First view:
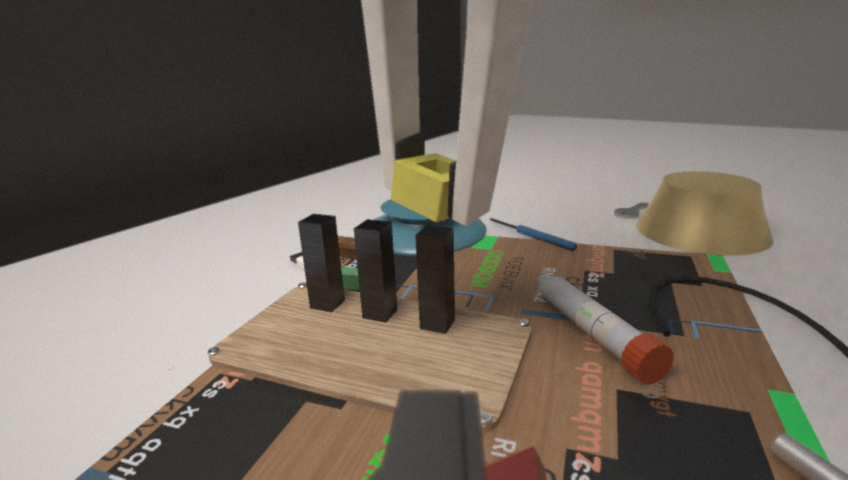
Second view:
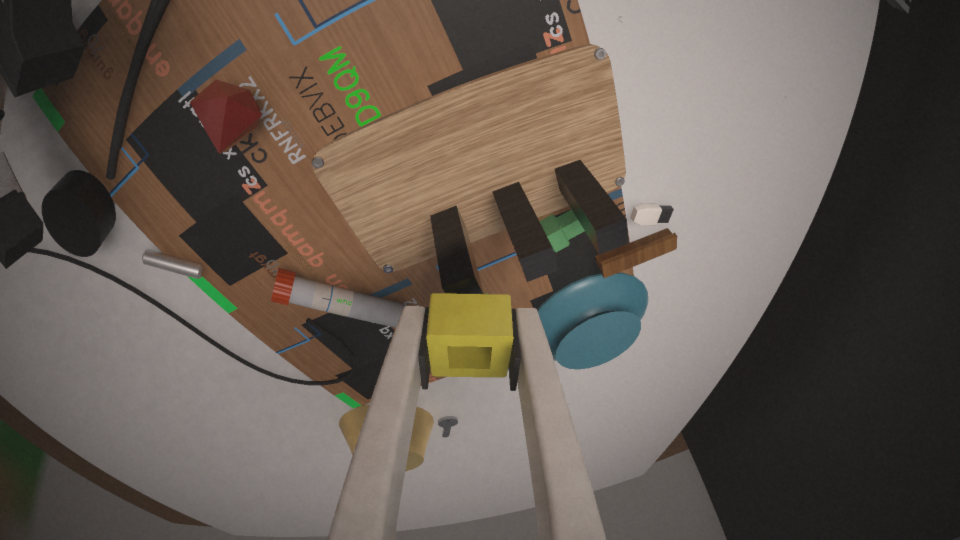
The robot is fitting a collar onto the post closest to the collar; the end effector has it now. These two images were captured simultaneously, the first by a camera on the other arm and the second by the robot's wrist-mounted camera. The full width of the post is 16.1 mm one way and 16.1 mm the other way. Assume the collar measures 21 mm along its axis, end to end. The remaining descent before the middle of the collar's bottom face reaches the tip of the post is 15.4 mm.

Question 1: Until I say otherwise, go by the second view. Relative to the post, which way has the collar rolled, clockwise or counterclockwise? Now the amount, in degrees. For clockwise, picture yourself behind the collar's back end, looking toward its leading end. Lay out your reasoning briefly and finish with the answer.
Across its leading end, its midline runs from (432, 316) to (507, 318)
Matched to the post, that would run from (435, 324) to (506, 310)
So it's rolled about 20° clockwise
Final answer: 20° clockwise

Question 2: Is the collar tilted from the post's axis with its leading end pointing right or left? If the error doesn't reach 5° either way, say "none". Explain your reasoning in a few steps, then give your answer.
Leading end at (470, 317)
20 mm back along its center line: (469, 356)
If it were straight, that would be at (478, 354)
The difference has a component of 9.1 px left
At about 2.41 px/mm, that's 9.1 / 2.41 = 3.8 mm
Its back end leans asin(3.8 / 20) = 11° that way, so its leading end points right
Final answer: Right

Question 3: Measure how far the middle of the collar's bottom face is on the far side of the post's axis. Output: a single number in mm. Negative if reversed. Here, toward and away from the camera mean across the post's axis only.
0.1
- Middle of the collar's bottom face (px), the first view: (433, 204)
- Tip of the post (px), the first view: (434, 231)
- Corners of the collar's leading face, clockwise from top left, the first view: (388, 199), (430, 188), (477, 208), (436, 222)
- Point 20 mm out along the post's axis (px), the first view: (433, 195)
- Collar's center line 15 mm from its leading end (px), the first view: (437, 177)
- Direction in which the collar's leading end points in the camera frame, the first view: [-0.14, 0.89, 0.44]
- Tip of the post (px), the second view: (464, 293)
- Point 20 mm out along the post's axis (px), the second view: (471, 325)
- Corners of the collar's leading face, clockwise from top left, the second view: (430, 292), (510, 294), (504, 339), (434, 337)
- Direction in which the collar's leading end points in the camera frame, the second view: [0.00, -0.72, 0.69]
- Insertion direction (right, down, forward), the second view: [-0.18, -0.67, 0.72]
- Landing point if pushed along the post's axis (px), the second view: (464, 293)
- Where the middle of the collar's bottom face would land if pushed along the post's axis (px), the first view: (434, 231)

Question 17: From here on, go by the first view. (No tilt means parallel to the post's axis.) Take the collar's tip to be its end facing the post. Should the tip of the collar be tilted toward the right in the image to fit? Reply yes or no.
yes

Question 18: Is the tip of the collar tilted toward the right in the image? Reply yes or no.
no
